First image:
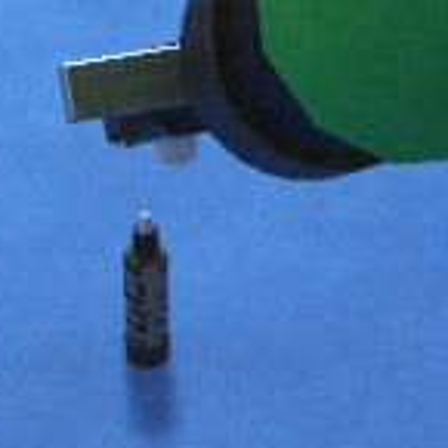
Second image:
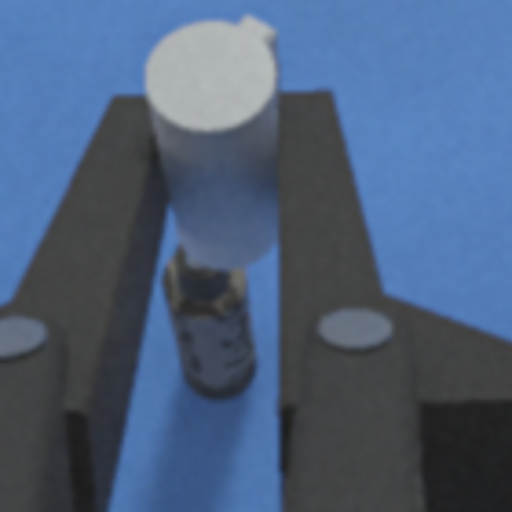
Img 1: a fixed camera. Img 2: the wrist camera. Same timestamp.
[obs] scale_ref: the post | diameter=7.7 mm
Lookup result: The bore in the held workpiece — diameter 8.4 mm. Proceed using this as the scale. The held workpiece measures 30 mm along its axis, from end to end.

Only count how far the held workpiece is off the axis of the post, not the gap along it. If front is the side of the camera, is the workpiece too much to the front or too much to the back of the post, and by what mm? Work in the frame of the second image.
Too much to the front, 10.6 mm.
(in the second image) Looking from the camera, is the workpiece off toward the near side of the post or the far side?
Near side
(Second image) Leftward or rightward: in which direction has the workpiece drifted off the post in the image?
Rightward
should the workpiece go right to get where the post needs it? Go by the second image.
no
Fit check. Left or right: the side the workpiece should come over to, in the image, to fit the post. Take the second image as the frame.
Left
